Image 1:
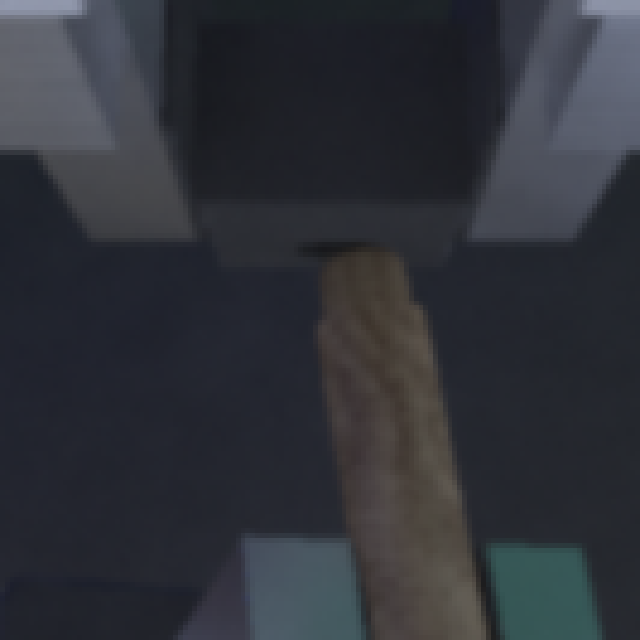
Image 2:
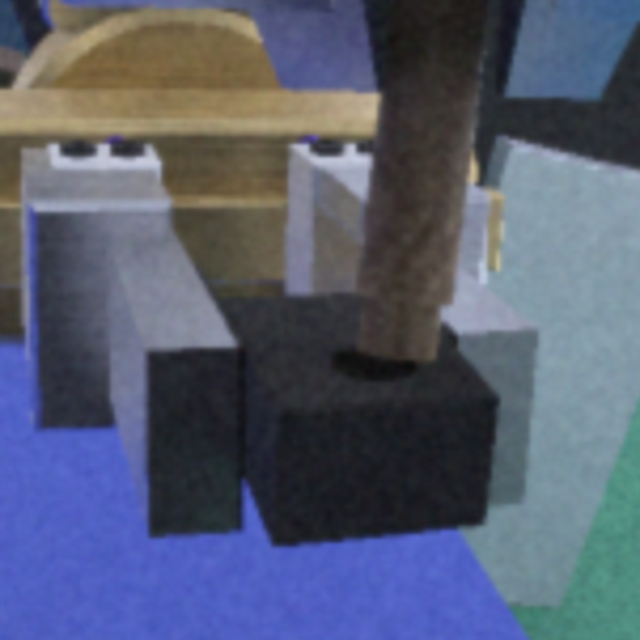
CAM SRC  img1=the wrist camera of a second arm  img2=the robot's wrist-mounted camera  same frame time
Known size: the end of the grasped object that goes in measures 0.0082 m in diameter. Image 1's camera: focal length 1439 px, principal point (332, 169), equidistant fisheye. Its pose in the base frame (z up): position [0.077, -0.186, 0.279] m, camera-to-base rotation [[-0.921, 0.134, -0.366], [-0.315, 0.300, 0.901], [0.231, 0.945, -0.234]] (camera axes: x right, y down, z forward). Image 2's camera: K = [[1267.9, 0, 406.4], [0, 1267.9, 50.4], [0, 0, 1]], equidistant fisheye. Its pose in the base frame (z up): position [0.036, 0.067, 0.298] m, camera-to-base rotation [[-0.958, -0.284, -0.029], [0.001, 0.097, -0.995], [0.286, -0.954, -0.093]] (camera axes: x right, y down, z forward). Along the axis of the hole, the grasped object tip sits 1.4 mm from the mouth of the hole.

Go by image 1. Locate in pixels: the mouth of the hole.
(340, 250)

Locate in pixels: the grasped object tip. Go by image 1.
(360, 268)

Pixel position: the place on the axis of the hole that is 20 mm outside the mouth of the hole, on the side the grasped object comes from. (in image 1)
(340, 461)

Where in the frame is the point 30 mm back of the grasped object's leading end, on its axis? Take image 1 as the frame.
(414, 569)

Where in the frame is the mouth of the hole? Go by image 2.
(373, 362)

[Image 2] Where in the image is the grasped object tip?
(396, 355)

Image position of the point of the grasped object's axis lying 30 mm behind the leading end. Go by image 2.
(432, 71)

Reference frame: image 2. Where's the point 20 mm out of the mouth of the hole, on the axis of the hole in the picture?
(386, 181)

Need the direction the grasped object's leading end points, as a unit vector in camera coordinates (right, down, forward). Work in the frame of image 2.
[-0.13, 0.98, -0.13]

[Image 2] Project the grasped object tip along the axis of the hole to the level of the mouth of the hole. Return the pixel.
(395, 367)

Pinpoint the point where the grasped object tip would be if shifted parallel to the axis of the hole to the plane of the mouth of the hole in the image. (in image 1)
(360, 253)

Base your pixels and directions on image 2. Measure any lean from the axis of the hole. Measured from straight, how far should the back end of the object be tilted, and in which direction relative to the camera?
18°, toward the camera

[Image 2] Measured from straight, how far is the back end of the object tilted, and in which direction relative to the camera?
18°, away from the camera
